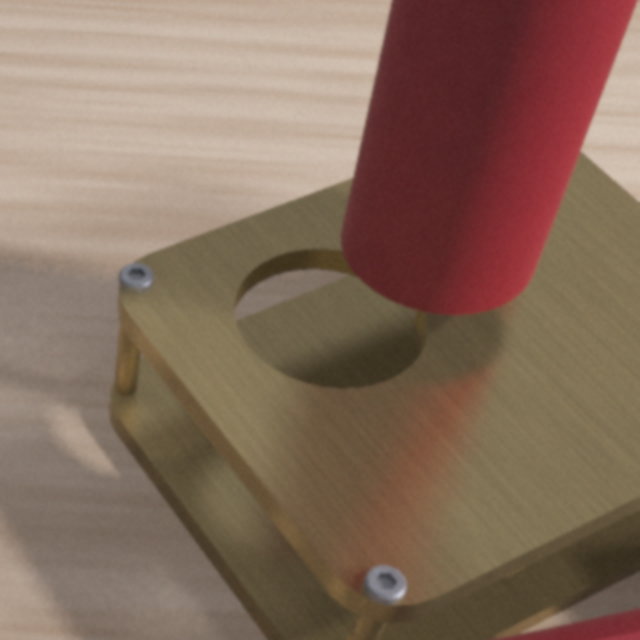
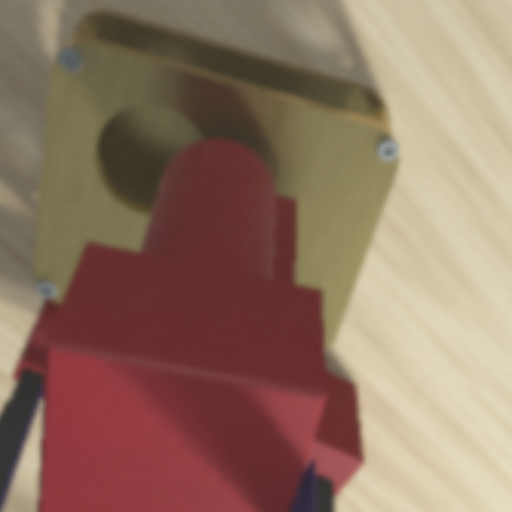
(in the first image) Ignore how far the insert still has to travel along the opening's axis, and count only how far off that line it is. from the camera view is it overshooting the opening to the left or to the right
to the right
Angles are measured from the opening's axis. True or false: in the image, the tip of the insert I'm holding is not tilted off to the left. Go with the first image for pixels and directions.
True
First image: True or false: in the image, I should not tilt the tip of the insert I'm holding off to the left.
False
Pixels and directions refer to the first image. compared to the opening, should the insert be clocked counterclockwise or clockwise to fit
clockwise
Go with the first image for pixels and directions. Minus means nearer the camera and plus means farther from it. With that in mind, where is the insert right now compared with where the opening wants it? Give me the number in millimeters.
+15 mm
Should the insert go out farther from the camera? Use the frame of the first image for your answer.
No
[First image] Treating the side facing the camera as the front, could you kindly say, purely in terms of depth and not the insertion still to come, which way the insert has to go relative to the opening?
Toward the front
